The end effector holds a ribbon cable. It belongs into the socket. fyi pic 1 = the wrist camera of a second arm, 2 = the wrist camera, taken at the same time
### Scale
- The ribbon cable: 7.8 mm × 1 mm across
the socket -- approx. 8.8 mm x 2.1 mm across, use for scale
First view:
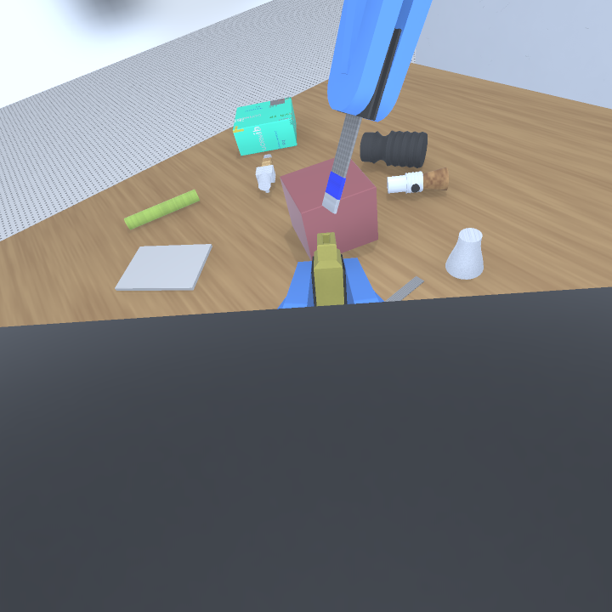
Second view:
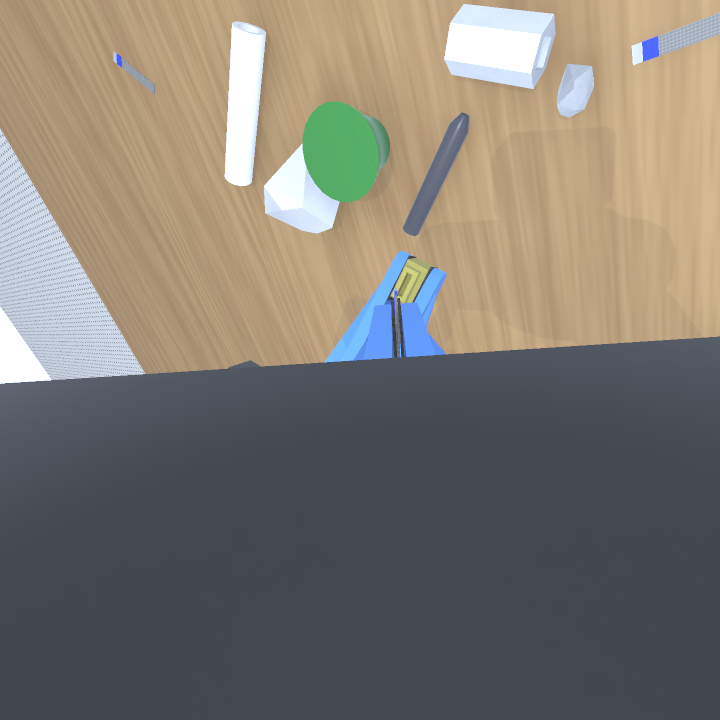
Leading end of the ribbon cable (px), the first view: [328, 209]
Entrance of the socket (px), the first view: [326, 238]
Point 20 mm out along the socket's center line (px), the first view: [321, 171]
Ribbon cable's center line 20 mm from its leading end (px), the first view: [348, 136]
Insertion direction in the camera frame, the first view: [0.08, 0.88, 0.47]
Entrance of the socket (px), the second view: [404, 285]
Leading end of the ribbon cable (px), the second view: [395, 298]
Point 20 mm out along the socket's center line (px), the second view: [388, 291]
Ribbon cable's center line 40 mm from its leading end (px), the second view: [398, 337]
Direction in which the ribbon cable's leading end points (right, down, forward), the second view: [0.04, -0.39, 0.92]
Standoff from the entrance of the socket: 9.8 mm
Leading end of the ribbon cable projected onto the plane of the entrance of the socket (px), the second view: [402, 295]
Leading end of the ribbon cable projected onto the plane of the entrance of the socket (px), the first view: [330, 241]

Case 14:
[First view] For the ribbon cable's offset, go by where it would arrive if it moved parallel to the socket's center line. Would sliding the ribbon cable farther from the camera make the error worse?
No

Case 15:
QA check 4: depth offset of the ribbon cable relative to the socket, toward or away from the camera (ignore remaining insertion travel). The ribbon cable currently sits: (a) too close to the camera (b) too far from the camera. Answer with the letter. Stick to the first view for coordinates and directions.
a

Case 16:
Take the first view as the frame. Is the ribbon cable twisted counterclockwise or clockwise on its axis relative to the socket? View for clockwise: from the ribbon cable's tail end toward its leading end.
Counterclockwise

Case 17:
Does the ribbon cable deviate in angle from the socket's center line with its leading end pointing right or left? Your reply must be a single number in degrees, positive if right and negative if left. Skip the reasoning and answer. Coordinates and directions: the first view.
-19

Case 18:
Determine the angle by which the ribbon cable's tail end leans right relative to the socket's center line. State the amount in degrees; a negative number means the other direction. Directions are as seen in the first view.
19

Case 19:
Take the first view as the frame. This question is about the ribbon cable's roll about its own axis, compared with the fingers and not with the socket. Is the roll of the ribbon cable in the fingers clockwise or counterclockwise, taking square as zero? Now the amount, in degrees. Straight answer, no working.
Clockwise, 4°

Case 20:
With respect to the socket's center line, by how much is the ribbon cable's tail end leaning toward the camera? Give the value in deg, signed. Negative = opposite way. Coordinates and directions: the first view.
-1

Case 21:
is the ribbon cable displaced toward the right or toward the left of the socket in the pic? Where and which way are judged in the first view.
toward the right

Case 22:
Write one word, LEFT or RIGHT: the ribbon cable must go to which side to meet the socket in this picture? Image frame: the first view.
LEFT

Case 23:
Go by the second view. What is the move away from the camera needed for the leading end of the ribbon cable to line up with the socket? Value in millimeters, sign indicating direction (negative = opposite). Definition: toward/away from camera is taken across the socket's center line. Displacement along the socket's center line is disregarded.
-1.9

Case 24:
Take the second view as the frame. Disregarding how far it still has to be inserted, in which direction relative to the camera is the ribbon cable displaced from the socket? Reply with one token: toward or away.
away
